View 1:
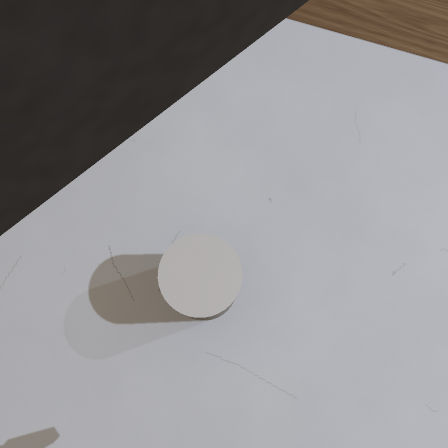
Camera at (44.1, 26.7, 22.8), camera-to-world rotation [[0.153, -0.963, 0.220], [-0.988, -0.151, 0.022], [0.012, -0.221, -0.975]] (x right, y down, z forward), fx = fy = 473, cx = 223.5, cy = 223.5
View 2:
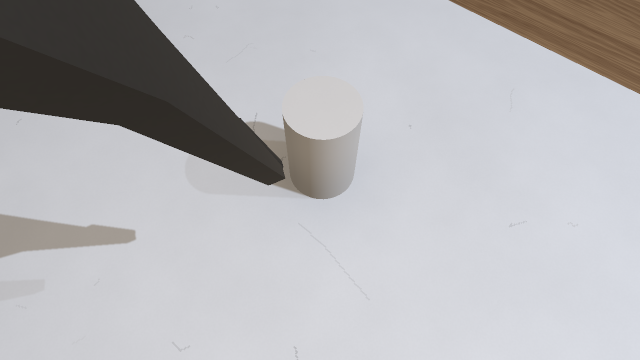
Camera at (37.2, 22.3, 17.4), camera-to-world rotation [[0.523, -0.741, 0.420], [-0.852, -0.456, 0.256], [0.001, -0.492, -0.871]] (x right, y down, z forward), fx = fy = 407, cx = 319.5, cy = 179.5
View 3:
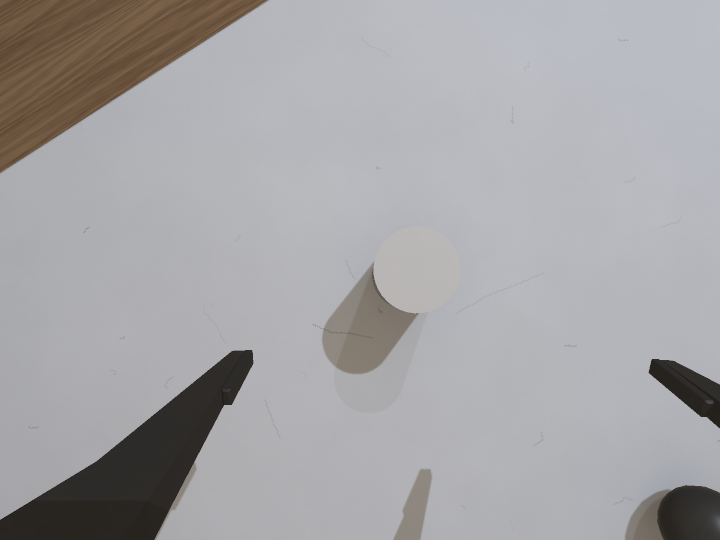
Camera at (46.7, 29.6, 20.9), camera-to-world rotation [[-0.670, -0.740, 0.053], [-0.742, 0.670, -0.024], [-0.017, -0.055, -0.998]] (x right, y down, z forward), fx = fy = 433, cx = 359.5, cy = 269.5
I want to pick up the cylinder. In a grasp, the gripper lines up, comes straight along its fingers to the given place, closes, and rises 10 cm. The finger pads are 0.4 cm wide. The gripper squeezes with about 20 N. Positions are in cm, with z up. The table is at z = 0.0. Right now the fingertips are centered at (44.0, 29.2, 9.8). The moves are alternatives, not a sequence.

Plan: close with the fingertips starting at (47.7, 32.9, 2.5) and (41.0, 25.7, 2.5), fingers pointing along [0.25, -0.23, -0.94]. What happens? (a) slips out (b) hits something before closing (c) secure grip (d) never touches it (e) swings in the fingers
d

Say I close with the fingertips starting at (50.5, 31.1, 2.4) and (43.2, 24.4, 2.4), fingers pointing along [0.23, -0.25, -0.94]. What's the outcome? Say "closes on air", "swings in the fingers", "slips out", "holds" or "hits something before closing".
holds

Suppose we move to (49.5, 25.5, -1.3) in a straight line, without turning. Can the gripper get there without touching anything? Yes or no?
No

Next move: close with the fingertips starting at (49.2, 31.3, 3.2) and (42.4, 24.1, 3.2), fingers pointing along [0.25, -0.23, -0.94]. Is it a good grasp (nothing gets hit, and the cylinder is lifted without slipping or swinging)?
Yes

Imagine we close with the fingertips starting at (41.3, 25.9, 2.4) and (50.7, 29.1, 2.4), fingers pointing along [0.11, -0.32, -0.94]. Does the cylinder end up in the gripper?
Yes

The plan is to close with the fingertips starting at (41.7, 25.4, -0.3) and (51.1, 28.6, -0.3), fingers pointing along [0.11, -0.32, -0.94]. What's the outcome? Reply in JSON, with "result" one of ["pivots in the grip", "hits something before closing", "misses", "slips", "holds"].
{"result": "hits something before closing"}

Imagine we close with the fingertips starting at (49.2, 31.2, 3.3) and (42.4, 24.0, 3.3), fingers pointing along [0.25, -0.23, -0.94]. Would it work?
Yes.

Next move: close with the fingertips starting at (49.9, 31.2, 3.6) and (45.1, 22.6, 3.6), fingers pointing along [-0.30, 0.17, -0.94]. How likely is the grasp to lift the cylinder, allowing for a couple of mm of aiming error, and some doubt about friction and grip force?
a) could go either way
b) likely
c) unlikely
c

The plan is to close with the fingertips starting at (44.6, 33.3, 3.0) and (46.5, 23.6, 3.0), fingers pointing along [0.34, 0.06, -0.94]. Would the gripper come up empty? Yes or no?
No

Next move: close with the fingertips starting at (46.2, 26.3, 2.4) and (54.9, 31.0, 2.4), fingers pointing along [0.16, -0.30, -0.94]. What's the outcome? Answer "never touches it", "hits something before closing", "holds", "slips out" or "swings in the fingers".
hits something before closing

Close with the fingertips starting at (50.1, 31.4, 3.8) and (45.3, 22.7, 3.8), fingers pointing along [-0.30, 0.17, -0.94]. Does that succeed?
No.

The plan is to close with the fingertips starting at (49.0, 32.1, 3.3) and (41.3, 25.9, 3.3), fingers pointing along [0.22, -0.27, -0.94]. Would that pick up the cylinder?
No.
